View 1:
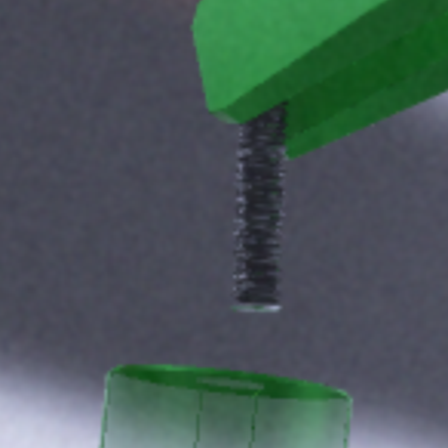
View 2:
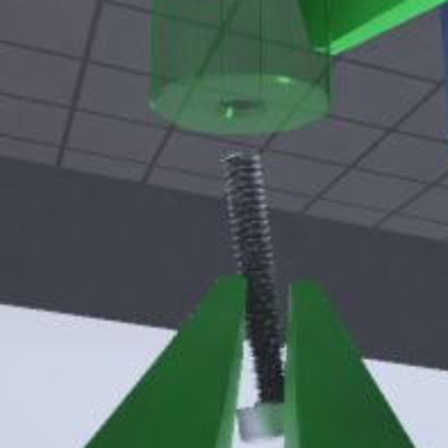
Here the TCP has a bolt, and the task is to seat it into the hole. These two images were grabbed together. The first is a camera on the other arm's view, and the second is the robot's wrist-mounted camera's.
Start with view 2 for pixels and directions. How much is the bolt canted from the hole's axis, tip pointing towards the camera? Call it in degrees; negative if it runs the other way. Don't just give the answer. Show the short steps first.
If it were straight, the bolt would be seen about 75° from end-on
It's seen about 74° from end-on
Its rear end leans 75 - 74 = 1° closer to the camera, so its tip points farther from the camera
Answer: -1

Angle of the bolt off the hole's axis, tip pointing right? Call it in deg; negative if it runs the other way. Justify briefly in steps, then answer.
Tip at [240, 156]
20 mm back along its center line: [266, 348]
If it were straight, that would be at [239, 350]
The difference has a component of 26.6 px right
At about 9.99 px/mm, that's 26.6 / 9.99 = 2.7 mm
Its rear end leans asin(2.7 / 20) = 8° that way, so its tip points left
Answer: -8

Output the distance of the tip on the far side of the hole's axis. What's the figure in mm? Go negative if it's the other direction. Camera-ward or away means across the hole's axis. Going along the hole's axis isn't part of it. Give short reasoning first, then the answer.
View 2: tip at [240, 156], hole at [240, 109]
View 1: tip at [256, 310], hole at [230, 383]
Let g be the gap along the axis, d the offset away from view 2's camera, and s the offset to the right in view 2
s ≈ 0.0 mm
In view 2 it looks 4.9 mm out along the axis: 0.95 g + 0.31 d = 4.9
In view 1 it looks 1.4 mm across the axis (right is positive): -0.78 d - 0.62 s = 1.4
Solving: g = 5.7 mm, d = -1.8 mm
Answer: -1.8
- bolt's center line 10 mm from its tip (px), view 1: [260, 180]
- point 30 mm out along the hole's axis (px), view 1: [269, 10]
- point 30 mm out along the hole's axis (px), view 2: [240, 393]
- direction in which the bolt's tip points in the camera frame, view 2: [-0.13, -0.97, 0.18]
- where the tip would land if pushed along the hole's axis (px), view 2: [240, 103]
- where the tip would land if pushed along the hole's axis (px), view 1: [248, 383]

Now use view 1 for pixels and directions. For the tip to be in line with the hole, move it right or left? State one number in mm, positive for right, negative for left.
-1.4
